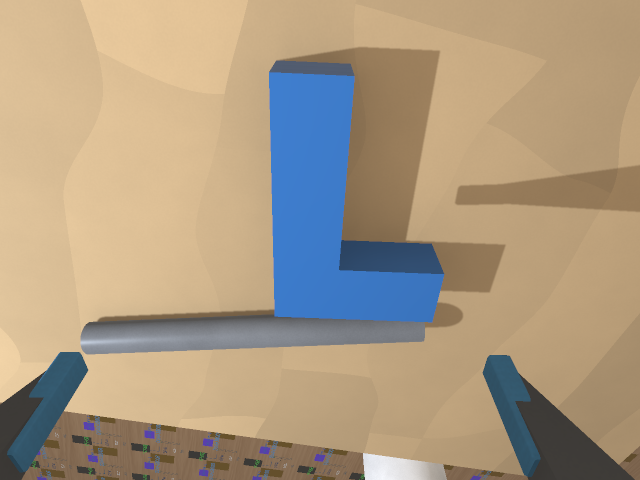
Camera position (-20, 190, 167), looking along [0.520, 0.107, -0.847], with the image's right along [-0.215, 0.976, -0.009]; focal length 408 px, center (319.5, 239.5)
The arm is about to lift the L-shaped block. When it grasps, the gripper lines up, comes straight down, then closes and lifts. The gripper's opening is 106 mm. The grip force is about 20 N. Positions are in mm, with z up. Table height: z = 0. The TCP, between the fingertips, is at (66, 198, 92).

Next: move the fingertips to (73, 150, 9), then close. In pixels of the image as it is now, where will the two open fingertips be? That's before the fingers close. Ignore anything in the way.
(67, 206) and (310, 207)

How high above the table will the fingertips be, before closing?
9 mm

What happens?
A finger hits the L-shaped block on the way in.

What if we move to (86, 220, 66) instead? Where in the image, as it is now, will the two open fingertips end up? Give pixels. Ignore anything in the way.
(193, 350) and (494, 352)

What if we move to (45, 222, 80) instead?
(193, 286) and (584, 289)

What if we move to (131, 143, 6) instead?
(68, 298) and (274, 299)

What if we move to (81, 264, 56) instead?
(316, 341) and (597, 343)
